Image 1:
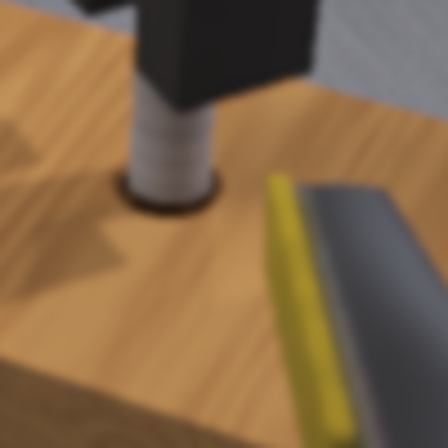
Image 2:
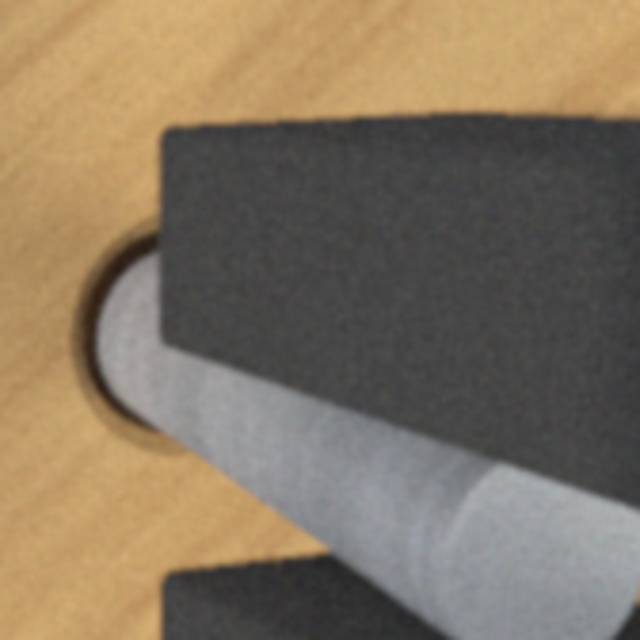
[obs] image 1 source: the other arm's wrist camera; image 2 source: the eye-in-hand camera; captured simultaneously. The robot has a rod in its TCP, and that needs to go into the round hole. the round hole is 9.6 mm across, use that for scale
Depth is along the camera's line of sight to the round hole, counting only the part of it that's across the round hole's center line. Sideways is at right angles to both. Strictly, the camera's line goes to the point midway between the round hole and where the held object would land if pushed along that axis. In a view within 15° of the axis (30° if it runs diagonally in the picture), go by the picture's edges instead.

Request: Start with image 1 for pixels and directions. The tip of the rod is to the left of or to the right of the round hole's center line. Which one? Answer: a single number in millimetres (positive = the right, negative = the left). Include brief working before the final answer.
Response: Tip at (169, 179), round hole at (166, 184)
Gap along the axis ≈ 0.5 mm
Pushed straight in, it lands at (169, 183)
Its miss has a component of 2.5 px to the right
Scale that way ≈ 9.96 px/mm
Offset = 2.5 / 9.96 = 0.3 mm
Answer: 0.3

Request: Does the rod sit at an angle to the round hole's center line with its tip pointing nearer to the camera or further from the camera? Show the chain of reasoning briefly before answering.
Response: Tip at (169, 179)
10 mm back along its center line: (173, 94)
If it were straight, that would be at (172, 99)
The difference has a component of 5.5 px further from the camera
At about 5.91 px/mm, that's 5.5 / 5.91 = 0.9 mm
Its back end leans asin(0.9 / 10) = 5° that way, so its tip points nearer to the camera
Answer: nearer

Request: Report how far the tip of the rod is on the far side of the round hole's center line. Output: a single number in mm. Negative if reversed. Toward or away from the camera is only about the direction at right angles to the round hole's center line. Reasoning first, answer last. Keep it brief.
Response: Image 1: tip at (169, 179), round hole at (166, 184)
Image 2: tip at (181, 334), round hole at (183, 332)
Let g be the gap along the axis, d the offset away from image 1's camera, and s the offset to the right in image 1
s ≈ 0.3 mm
In image 1 it looks 0.5 mm out along the axis: 0.79 g + 0.61 d = 0.5
In image 2 it looks 0.1 mm across the axis (down is positive): 0.98 d - 0.17 s = 0.1
Solving: g = 0.5 mm, d = 0.2 mm
Answer: 0.2

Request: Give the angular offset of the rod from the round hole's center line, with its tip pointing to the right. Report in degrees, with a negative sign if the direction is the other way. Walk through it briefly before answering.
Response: Tip at (169, 179)
10 mm back along its center line: (173, 94)
If it were straight, that would be at (172, 99)
The difference has a component of 0.7 px to the right
At about 10.18 px/mm, that's 0.7 / 10.18 = 0.1 mm
Its back end leans asin(0.1 / 10) = 1° that way, so its tip points to the left
Answer: -1
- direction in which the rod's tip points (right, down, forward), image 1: [0.02, 0.89, 0.46]
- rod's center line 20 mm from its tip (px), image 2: (351, 440)
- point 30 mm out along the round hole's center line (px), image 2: (494, 438)
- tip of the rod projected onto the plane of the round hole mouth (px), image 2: (177, 332)

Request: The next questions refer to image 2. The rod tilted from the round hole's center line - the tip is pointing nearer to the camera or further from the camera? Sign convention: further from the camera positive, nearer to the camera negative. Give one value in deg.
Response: 1
